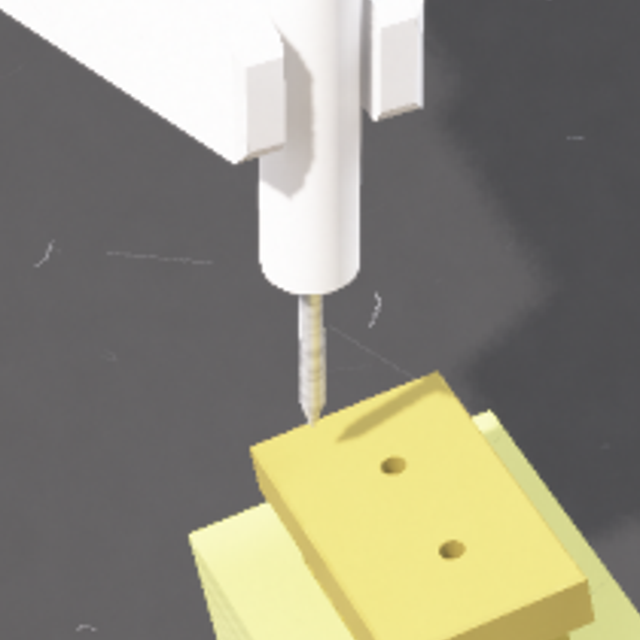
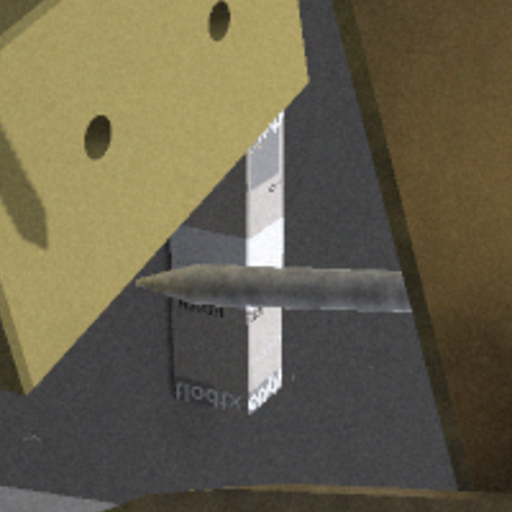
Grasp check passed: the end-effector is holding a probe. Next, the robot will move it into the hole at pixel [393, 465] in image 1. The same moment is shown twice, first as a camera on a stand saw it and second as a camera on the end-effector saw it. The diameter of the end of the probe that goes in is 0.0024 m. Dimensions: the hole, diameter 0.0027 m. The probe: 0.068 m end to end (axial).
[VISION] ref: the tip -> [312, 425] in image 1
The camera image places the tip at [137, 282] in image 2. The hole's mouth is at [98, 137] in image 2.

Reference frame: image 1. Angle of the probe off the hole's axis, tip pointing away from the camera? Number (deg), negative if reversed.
5.9
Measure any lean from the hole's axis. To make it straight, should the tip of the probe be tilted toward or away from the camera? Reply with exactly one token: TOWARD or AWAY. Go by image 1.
TOWARD
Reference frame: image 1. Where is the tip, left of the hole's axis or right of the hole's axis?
Left
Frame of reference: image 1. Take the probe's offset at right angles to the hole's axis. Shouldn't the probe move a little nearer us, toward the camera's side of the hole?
Yes
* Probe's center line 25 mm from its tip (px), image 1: [310, 247]
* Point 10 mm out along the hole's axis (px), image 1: [377, 393]
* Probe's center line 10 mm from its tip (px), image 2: [302, 288]
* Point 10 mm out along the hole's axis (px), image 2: [256, 171]
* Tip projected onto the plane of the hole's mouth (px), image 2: [68, 266]
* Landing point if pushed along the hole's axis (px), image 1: [320, 457]
